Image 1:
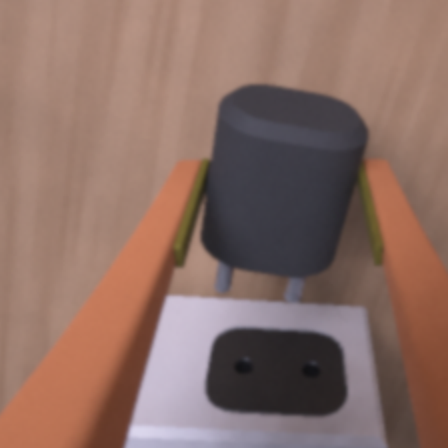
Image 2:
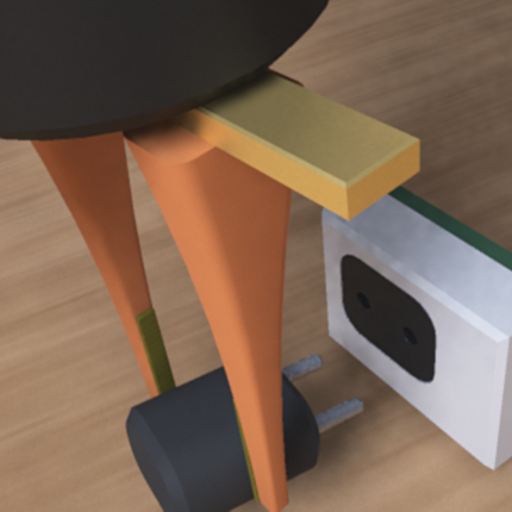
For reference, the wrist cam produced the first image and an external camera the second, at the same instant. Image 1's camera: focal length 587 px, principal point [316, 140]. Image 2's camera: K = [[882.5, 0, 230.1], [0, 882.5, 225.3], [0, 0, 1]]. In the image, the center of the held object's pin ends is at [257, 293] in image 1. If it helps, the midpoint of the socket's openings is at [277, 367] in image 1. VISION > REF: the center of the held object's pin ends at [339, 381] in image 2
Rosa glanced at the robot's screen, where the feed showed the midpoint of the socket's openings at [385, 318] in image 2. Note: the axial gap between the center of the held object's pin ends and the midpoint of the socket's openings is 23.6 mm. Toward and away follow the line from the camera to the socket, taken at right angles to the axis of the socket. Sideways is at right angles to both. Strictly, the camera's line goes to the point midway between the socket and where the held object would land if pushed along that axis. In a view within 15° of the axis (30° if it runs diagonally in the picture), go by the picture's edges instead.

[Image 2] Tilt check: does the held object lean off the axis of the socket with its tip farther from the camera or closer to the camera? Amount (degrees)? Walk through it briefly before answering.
If it were straight, the held object would be seen about 66° from end-on
It's seen about 67° from end-on
Its tail end leans 67 - 66 = 1° farther from the camera, so its tip points closer to the camera
=> 1° closer
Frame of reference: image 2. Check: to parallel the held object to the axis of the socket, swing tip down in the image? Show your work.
Tip at [339, 381]
50 mm back along its center line: [172, 461]
If it were straight, that would be at [184, 481]
The difference has a component of 22.9 px up in the image
At about 4.11 px/mm, that's 22.9 / 4.11 = 5.6 mm
Its tail end leans asin(5.6 / 50) = 6° that way, so its tip points down in the image
=> No
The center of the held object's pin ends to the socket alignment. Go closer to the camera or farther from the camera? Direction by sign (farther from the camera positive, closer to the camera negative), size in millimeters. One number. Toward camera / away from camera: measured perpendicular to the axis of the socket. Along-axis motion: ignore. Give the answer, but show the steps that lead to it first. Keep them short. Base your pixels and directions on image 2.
Image 2: tip at [339, 381], socket at [385, 318]
Image 1: tip at [257, 293], socket at [277, 367]
Let g be the gap along the axis, d the offset away from image 2's camera, and s the offset downward in image 2
s ≈ 7.5 mm
In image 2 it looks 19.7 mm out along the axis: 0.88 g + 0.48 d - 0.01 s = 19.7
In image 1 it looks -7.3 mm across the axis (right is positive): 0.55 d - 0.83 s = -7.3
Solving: g = 23.5 mm, d = -2.0 mm
=> +2.0
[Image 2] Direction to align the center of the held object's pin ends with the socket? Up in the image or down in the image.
Up
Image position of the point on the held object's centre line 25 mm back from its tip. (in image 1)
[273, 218]
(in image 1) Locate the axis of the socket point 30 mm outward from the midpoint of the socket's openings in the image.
[285, 283]
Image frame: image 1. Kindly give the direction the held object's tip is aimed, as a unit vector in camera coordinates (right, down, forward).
[-0.20, 0.87, 0.46]
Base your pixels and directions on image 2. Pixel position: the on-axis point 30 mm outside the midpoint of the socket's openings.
[303, 370]
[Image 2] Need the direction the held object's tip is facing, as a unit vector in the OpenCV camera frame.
[0.87, -0.34, 0.35]
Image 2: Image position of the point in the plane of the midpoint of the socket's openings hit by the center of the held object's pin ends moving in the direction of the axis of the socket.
[403, 339]
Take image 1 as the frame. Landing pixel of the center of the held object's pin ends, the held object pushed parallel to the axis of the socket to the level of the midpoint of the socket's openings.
[252, 358]
